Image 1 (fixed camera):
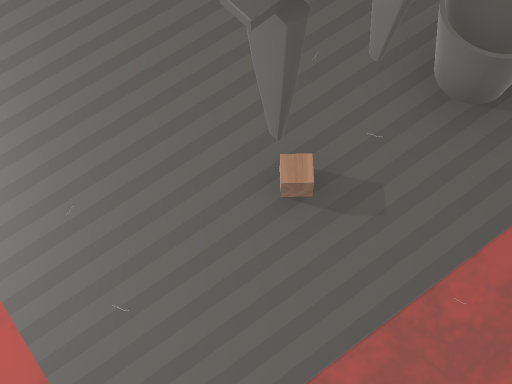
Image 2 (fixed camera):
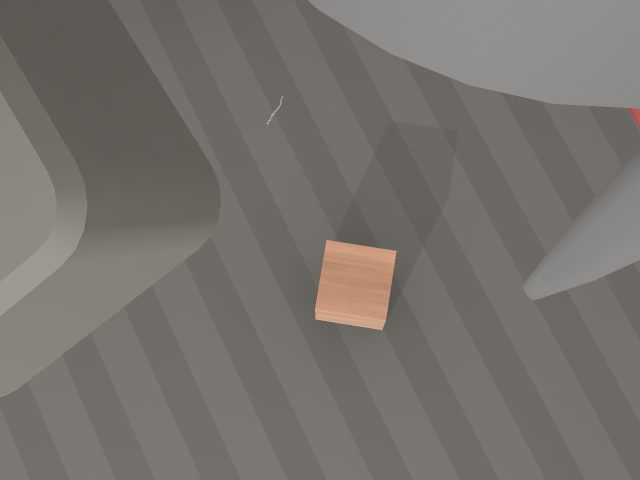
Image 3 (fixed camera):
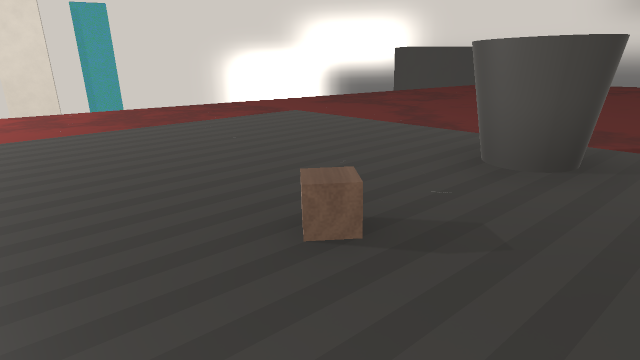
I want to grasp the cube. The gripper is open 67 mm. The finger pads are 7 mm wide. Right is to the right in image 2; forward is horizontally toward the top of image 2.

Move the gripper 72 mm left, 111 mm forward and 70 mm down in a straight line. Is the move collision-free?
Yes
